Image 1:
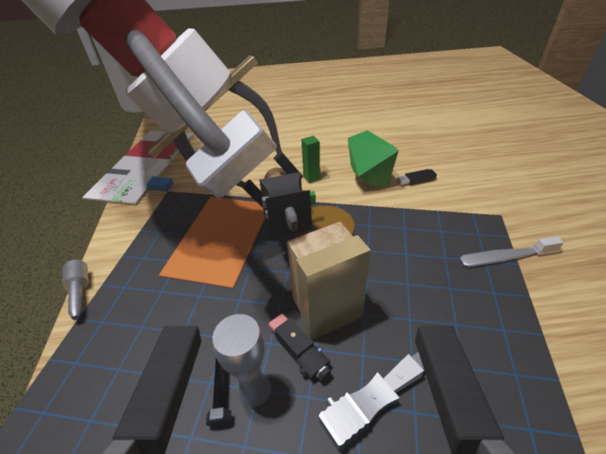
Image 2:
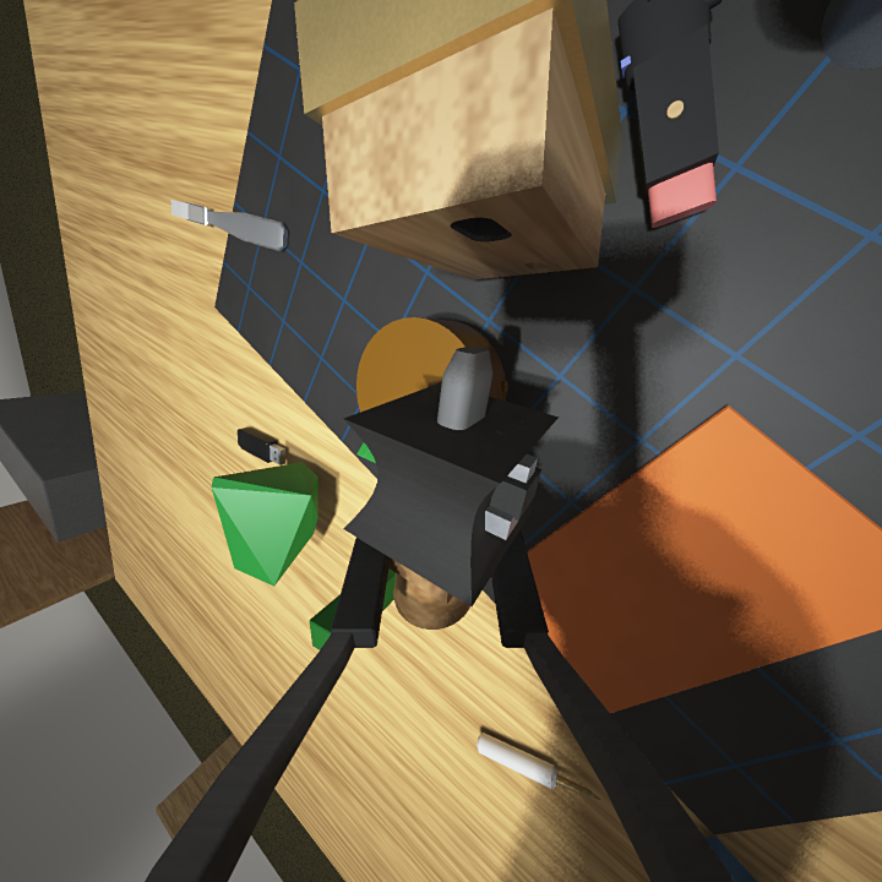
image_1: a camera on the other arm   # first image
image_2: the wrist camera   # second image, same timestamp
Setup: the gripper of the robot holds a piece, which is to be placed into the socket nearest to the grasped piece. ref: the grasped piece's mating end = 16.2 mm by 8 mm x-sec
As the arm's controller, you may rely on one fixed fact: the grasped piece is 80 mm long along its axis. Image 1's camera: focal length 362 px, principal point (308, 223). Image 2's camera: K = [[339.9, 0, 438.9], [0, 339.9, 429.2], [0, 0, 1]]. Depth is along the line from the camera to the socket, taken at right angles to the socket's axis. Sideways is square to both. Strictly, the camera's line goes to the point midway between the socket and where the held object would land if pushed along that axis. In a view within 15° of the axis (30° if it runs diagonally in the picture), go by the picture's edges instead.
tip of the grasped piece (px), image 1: (294, 226)
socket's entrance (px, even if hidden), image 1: (308, 248)
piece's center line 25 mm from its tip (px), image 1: (288, 210)
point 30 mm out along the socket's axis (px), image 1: (292, 226)
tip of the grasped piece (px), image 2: (473, 349)
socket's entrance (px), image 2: (482, 231)
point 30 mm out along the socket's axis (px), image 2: (479, 366)
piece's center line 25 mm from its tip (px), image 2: (458, 443)
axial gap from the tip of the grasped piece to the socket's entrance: 26 mm
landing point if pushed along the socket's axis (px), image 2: (475, 227)
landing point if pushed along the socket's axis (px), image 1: (308, 245)

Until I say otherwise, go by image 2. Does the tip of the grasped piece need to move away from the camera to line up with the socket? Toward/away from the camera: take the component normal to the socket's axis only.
yes

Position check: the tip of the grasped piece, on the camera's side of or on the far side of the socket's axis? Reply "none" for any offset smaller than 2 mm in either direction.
camera's side

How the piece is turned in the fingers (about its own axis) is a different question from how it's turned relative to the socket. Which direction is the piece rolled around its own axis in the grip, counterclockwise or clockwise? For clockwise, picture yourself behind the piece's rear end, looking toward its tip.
counterclockwise

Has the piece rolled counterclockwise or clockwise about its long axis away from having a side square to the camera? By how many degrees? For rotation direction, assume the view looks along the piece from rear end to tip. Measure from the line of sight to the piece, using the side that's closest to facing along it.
25° counterclockwise

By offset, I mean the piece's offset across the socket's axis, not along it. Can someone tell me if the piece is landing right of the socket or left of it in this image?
It's landing left of it.

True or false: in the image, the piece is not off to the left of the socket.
False

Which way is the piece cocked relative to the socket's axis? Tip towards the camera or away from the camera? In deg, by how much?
9° towards

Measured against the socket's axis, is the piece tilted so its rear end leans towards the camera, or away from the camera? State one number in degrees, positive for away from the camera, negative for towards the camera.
9

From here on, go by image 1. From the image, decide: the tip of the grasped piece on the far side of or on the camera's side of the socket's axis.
camera's side

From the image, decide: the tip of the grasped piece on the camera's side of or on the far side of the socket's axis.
camera's side
